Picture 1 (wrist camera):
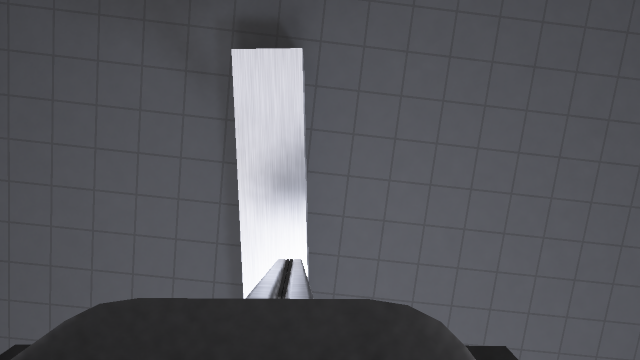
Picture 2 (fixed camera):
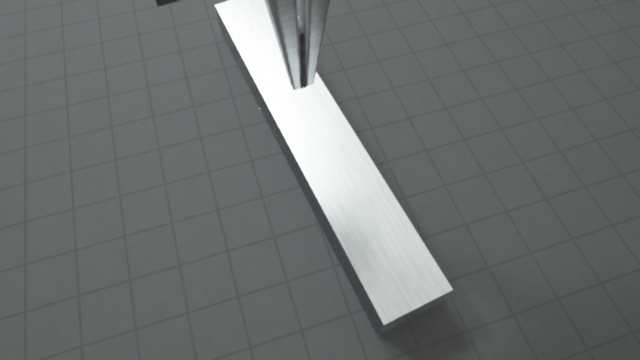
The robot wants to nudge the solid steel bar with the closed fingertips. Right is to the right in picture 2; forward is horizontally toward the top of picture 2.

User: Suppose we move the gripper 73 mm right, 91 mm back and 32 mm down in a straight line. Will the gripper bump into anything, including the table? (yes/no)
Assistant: no
